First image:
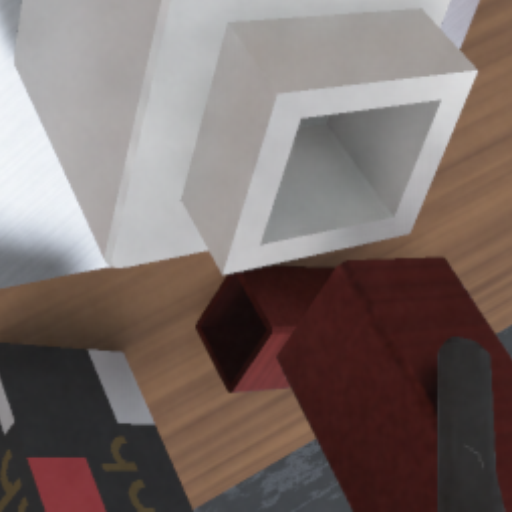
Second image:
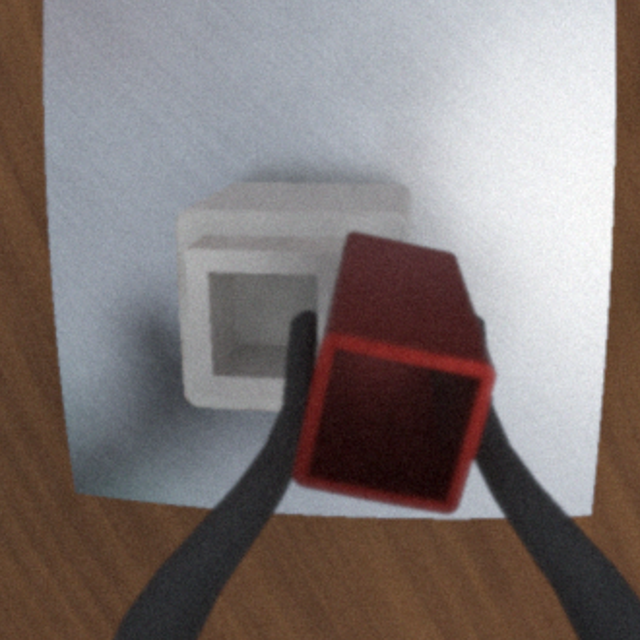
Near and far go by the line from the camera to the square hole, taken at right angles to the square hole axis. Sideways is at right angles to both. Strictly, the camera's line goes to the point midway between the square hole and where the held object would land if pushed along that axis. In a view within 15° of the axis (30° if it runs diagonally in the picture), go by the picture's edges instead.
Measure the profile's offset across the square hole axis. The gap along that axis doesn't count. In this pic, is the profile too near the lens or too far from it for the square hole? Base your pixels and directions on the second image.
Too near

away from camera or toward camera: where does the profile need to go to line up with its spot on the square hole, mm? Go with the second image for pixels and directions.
away from camera, 16.4 mm

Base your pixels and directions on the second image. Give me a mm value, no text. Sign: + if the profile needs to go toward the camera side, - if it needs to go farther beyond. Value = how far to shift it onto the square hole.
-16.4

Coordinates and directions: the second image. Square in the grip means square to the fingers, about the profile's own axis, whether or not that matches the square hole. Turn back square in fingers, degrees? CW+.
-13°

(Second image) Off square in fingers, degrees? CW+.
+13°

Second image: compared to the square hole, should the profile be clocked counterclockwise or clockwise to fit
counterclockwise

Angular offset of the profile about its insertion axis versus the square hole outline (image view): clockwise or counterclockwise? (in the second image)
clockwise

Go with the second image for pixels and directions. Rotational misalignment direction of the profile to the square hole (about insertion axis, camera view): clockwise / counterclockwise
clockwise

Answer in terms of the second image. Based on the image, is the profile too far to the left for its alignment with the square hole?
No

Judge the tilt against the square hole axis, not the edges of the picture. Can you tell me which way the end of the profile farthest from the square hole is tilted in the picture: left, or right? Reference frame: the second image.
Right

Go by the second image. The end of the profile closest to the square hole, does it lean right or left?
It leans left.

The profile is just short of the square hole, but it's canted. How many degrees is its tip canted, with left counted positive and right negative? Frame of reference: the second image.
+3°
